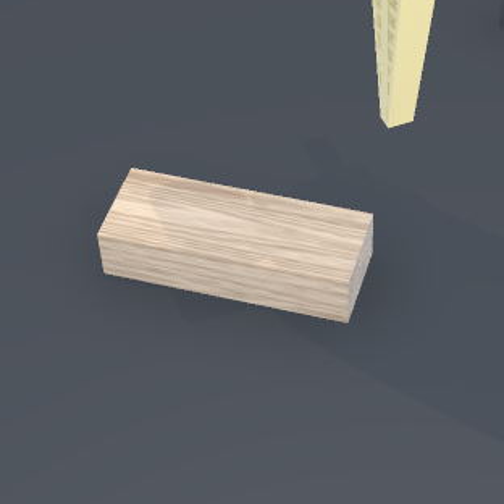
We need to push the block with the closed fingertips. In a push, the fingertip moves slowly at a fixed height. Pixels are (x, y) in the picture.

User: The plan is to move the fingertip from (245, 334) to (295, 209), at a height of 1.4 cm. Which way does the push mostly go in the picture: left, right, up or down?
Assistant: up

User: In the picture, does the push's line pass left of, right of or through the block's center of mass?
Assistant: Right of it

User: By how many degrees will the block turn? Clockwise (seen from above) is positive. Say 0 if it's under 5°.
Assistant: -46
